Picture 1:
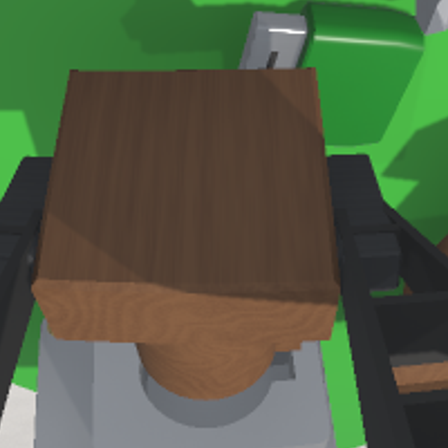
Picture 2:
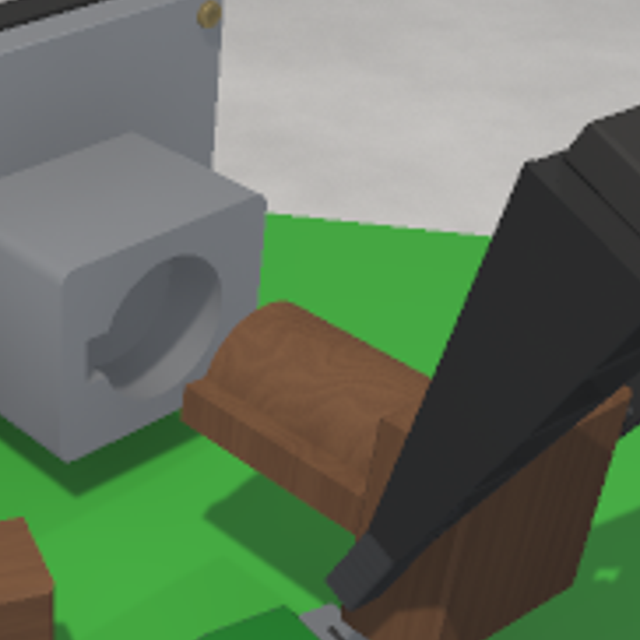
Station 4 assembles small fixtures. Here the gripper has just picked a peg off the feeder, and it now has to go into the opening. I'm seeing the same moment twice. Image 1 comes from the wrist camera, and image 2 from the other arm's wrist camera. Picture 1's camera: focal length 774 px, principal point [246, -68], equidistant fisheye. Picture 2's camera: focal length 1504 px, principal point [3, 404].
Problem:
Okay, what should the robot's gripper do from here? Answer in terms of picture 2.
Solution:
Roll the peg 4° counterclockwise, as seen from its tail end. Shift the peg 2 mm down in the image and 3 mm away from the camera. Then slide it straight in.

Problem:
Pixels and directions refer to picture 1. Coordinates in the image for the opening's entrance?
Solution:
[206, 366]

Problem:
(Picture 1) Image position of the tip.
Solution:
[206, 336]

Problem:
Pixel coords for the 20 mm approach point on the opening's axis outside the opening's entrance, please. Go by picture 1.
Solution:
[202, 335]

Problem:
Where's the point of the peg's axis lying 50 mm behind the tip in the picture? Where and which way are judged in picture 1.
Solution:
[192, 214]

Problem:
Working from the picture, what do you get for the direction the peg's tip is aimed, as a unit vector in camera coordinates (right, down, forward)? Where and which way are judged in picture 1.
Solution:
[0.00, 0.81, 0.59]

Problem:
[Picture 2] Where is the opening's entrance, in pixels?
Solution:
[164, 328]

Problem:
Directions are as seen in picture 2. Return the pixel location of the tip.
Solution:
[257, 372]

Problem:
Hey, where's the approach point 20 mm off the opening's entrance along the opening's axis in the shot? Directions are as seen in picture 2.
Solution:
[232, 369]

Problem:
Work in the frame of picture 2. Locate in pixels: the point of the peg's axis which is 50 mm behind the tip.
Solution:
[464, 496]

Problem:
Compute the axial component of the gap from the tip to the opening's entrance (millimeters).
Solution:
28 mm

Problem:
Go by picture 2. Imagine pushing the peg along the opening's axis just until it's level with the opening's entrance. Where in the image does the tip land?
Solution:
[161, 315]

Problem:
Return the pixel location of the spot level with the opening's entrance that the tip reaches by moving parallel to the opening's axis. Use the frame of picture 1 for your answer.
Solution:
[211, 380]

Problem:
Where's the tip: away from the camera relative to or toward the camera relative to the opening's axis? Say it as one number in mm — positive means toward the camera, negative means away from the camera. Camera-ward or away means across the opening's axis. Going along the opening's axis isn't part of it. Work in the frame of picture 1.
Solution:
4
